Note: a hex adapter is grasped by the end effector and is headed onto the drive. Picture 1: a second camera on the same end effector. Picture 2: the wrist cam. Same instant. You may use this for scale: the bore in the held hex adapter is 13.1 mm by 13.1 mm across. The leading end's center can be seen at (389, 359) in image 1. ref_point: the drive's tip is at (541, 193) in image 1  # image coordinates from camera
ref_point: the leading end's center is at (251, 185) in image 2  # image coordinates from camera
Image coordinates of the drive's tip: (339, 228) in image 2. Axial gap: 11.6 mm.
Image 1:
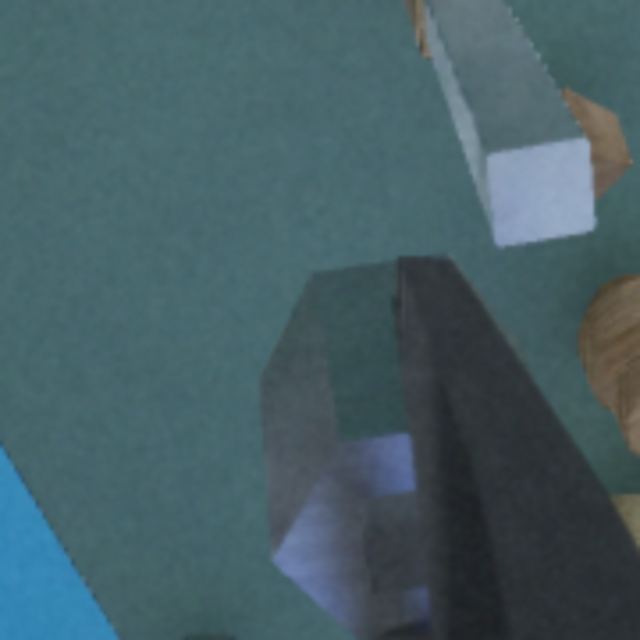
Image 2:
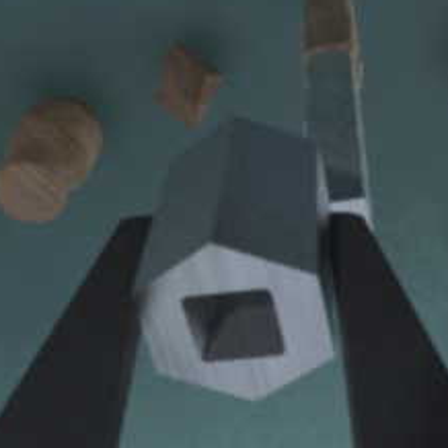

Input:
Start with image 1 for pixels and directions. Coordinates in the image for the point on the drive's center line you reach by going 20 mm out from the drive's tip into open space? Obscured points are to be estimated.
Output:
(577, 274)
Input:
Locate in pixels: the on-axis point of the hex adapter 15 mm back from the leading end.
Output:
(408, 436)
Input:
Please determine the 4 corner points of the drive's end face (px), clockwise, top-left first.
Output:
(485, 154), (589, 136), (595, 230), (495, 247)
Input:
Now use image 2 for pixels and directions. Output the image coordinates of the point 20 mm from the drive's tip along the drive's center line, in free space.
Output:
(343, 300)
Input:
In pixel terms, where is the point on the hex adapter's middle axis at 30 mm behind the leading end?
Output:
(235, 317)
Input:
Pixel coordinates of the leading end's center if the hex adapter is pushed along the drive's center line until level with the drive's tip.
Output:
(256, 150)
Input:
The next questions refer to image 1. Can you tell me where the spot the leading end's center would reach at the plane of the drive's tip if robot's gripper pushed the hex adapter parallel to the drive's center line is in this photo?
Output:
(382, 308)
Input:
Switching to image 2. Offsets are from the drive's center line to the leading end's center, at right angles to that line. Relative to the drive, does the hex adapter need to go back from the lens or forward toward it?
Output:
Back from the lens, 17.6 mm.
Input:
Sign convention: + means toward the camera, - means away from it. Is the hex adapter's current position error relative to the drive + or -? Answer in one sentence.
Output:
The error is +.
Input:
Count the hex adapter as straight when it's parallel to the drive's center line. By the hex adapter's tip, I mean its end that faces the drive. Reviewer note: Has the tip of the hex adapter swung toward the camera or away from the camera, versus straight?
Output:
The tip has swung 3° toward the camera.
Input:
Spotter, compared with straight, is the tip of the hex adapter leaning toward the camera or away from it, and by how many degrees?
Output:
Toward the camera, 3°
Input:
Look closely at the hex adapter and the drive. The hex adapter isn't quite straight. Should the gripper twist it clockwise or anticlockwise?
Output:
anticlockwise
